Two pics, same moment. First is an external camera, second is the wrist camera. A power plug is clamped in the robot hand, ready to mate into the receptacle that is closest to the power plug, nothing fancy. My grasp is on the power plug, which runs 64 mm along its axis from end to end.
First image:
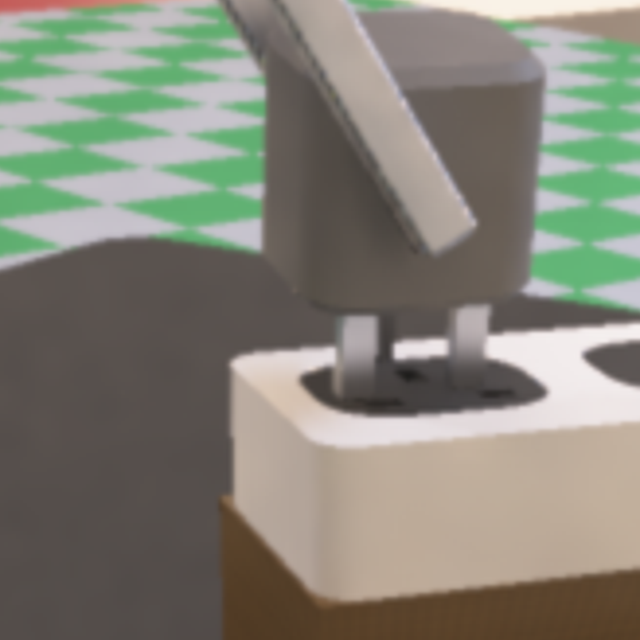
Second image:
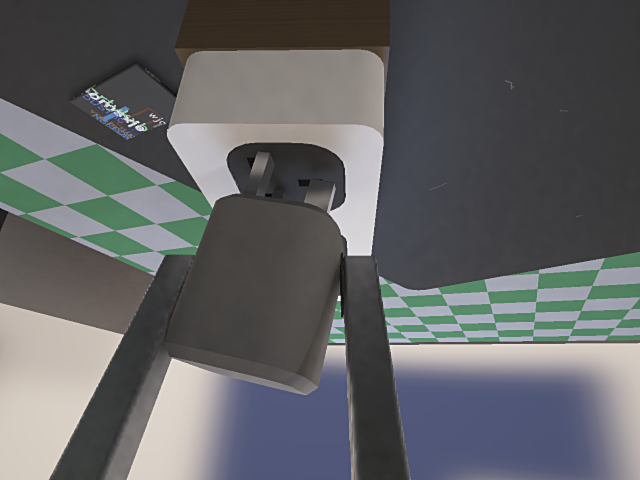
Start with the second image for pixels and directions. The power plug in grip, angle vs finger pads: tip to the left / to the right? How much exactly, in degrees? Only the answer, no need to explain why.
13° right

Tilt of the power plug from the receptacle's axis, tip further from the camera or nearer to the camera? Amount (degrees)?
2° nearer

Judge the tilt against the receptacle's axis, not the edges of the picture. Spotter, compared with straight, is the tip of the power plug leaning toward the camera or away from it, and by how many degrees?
Toward the camera, 2°

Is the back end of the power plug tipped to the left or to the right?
left

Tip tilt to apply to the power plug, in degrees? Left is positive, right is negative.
+9°

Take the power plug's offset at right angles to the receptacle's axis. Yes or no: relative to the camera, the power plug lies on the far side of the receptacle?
No

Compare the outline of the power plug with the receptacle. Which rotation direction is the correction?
Clockwise

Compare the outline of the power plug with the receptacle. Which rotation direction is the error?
Counterclockwise
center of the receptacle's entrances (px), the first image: (423, 385)
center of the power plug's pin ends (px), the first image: (390, 370)
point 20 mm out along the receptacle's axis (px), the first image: (423, 280)
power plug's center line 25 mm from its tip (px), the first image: (397, 245)
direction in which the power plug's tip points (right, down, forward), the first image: [-0.11, 0.87, 0.49]
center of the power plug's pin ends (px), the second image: (301, 180)
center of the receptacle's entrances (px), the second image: (289, 182)
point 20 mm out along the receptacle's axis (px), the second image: (283, 234)
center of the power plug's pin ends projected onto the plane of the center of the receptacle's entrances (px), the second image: (302, 175)
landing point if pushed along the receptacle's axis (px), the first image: (390, 380)

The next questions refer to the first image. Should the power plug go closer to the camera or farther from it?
Closer

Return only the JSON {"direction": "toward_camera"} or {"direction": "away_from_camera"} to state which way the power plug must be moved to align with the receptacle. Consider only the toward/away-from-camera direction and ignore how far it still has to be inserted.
{"direction": "toward_camera"}

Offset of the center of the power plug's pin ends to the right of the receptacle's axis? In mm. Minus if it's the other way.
-6.2

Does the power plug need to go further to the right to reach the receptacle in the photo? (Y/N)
Y
